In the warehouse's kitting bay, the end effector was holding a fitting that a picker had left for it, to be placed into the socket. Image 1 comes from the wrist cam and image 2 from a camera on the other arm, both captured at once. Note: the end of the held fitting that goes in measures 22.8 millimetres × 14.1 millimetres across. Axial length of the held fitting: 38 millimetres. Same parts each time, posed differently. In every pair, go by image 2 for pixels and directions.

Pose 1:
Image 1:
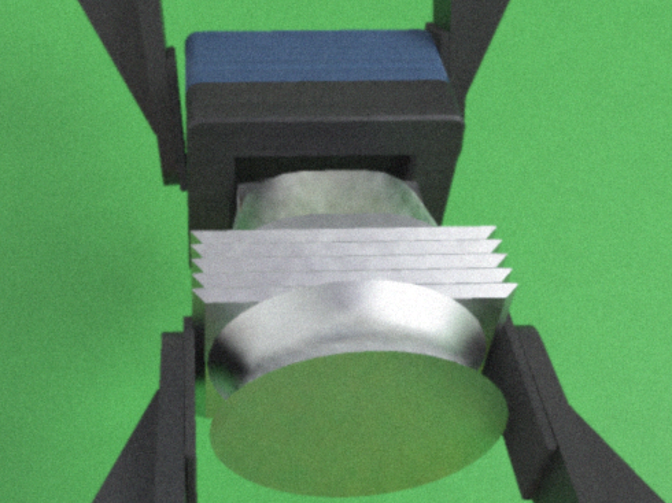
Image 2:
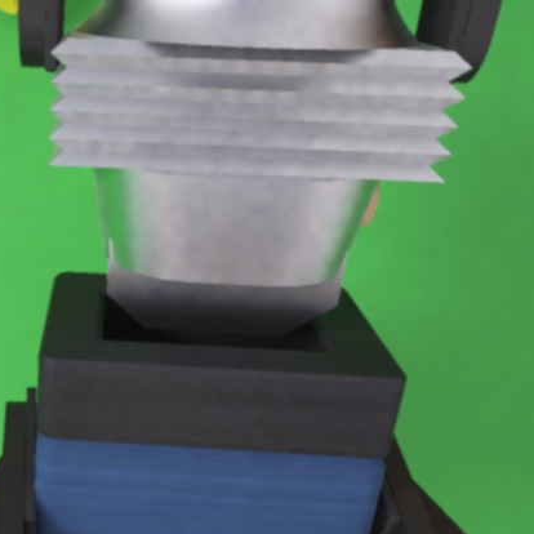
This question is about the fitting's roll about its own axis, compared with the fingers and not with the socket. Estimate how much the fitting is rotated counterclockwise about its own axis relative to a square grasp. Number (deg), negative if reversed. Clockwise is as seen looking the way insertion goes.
0

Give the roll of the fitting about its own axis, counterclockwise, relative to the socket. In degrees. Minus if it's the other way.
0

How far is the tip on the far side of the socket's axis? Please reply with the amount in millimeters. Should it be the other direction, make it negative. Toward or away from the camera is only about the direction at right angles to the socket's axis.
0

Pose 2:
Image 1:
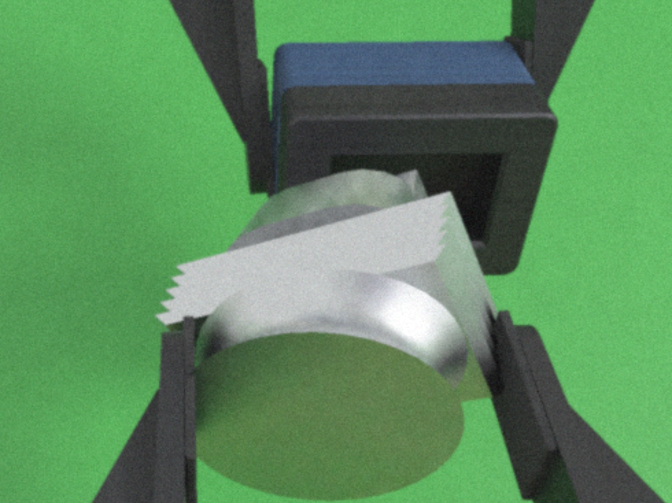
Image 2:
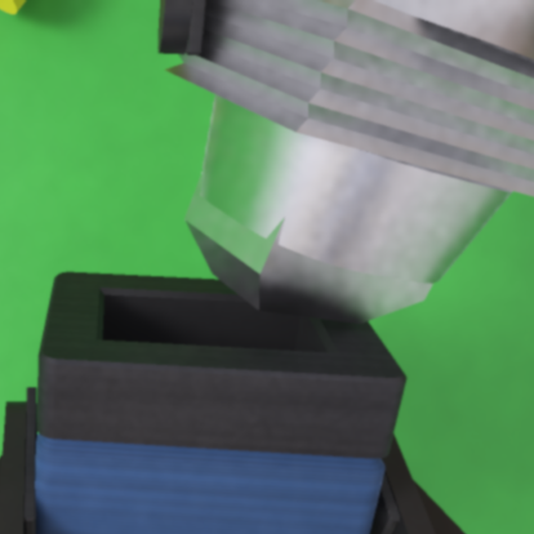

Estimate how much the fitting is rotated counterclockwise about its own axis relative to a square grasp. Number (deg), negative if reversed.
28

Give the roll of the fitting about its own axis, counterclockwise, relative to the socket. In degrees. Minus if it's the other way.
28

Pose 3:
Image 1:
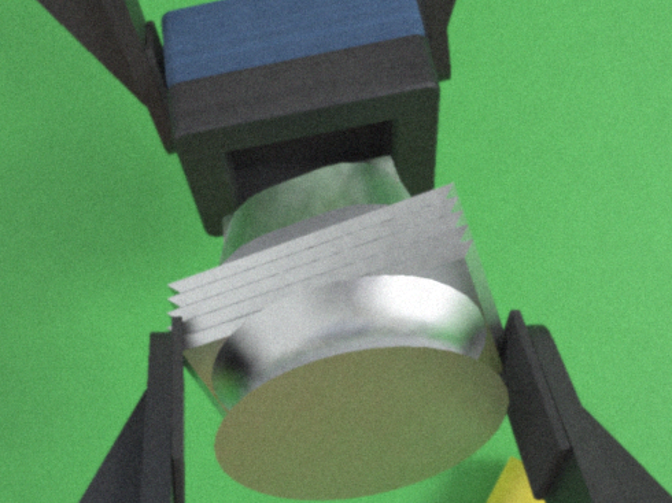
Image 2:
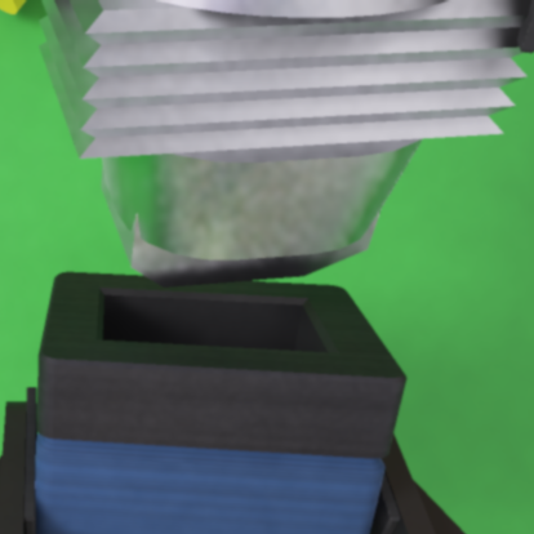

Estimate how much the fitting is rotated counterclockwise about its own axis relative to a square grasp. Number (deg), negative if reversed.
25

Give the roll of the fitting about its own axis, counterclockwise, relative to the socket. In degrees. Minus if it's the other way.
13

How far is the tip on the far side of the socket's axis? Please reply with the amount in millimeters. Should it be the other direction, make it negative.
-3

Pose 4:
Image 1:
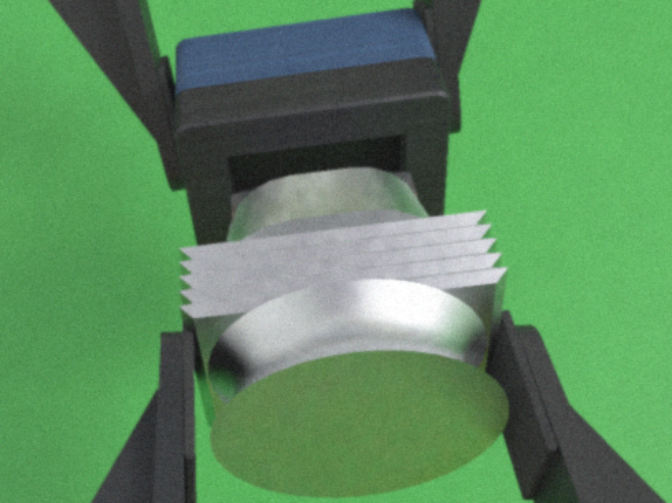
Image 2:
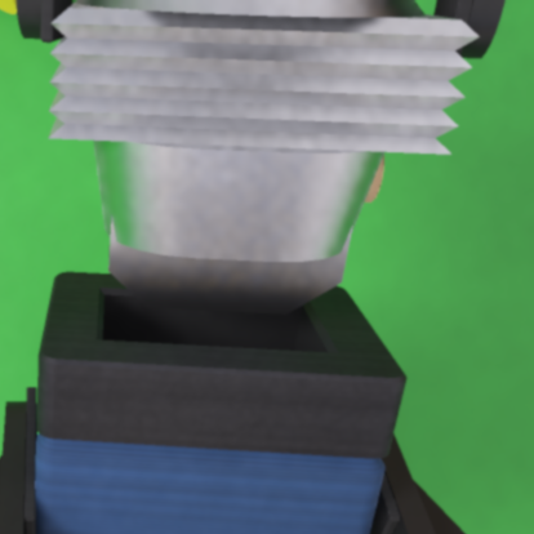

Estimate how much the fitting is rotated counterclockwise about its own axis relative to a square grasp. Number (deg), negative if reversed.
8

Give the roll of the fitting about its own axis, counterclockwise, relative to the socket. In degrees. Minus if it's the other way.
0

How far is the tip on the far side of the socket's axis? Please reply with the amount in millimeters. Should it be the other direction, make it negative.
0

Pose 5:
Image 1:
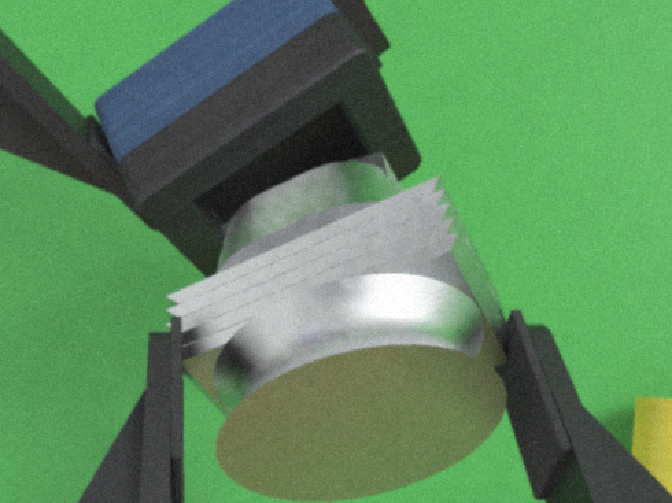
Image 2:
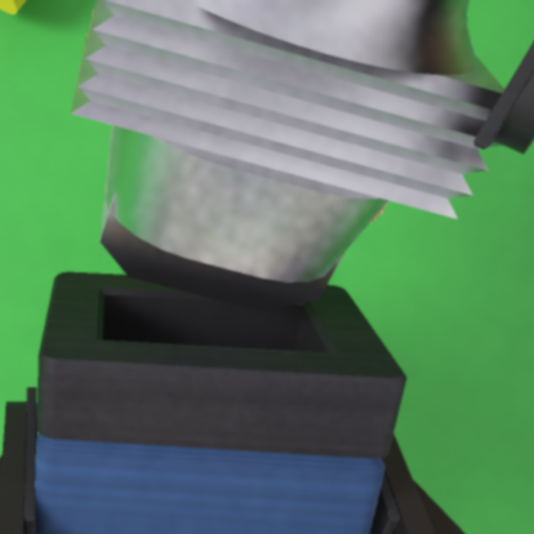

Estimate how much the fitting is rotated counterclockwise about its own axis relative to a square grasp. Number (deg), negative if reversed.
30

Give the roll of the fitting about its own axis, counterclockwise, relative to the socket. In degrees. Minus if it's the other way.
0

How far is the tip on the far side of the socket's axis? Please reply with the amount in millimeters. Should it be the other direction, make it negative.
1
